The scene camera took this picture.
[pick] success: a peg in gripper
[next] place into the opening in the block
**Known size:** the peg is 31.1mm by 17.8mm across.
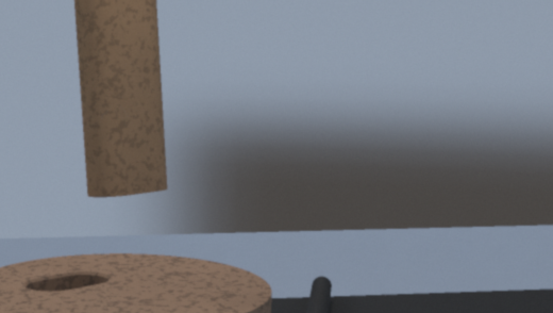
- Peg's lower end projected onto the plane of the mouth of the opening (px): (128, 284)
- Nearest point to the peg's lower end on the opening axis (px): (66, 189)
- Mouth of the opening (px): (67, 281)
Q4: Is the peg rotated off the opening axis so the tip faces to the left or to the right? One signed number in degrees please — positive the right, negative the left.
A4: 3
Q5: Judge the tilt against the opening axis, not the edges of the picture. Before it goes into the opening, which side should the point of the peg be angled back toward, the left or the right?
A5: It should be angled back toward the left.
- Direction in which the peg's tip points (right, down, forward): [0.06, 0.99, 0.15]
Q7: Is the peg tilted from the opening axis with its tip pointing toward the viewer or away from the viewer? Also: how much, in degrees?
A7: 4 degrees toward
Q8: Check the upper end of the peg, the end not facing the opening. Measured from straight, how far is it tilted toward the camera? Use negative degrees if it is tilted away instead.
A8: -4°
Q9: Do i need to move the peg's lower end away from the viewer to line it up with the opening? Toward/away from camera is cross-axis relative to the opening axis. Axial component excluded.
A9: Yes
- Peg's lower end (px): (128, 192)
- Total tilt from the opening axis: 5 degrees
